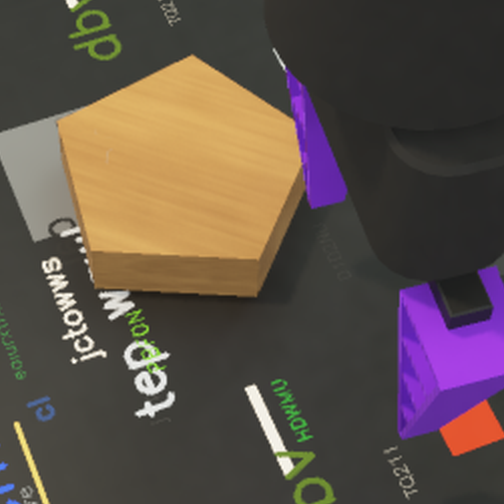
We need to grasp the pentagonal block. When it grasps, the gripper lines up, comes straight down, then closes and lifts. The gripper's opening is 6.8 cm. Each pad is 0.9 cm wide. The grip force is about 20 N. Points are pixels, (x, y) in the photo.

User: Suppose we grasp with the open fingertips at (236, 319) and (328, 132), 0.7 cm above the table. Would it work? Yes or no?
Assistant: Yes
